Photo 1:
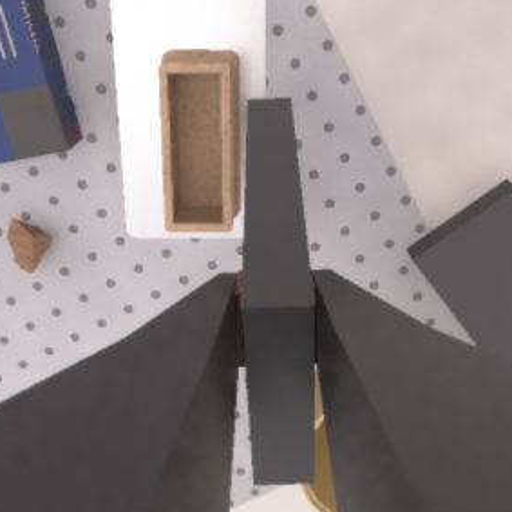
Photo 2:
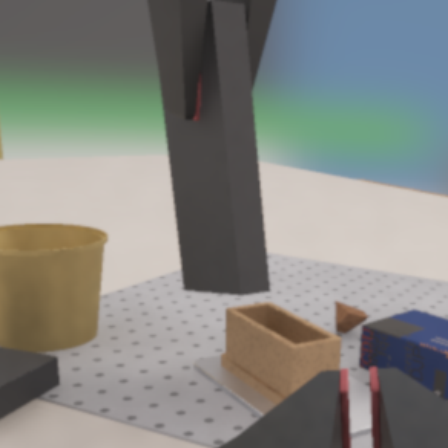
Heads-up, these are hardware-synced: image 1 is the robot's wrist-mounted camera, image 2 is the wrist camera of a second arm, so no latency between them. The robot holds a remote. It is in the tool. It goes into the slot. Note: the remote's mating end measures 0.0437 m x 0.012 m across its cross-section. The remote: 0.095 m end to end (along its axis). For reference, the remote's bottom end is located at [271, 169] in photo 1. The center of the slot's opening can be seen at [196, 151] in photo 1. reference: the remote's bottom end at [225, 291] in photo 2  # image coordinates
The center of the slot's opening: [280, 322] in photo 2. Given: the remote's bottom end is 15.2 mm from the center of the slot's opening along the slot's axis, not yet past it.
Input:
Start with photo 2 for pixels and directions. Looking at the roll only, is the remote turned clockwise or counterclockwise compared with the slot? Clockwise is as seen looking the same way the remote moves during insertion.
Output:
Counterclockwise
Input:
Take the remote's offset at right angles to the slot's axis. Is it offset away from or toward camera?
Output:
Toward
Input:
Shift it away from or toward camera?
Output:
Away
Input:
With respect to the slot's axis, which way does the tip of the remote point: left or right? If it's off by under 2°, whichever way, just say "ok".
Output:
Right
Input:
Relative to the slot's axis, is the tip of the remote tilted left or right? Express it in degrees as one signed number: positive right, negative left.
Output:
6
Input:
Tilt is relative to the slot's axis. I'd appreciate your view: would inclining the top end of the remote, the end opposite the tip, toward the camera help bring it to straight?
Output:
Yes
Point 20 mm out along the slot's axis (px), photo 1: [190, 166]
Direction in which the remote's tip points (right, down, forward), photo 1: [-0.01, -0.54, 0.84]
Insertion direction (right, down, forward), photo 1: [-0.01, -0.35, 0.94]
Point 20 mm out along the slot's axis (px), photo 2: [281, 273]
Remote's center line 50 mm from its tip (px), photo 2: [210, 152]
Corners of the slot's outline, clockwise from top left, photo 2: [233, 308], [267, 303], [332, 337], [296, 344]
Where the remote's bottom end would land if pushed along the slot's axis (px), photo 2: [225, 329]
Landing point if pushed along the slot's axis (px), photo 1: [271, 157]
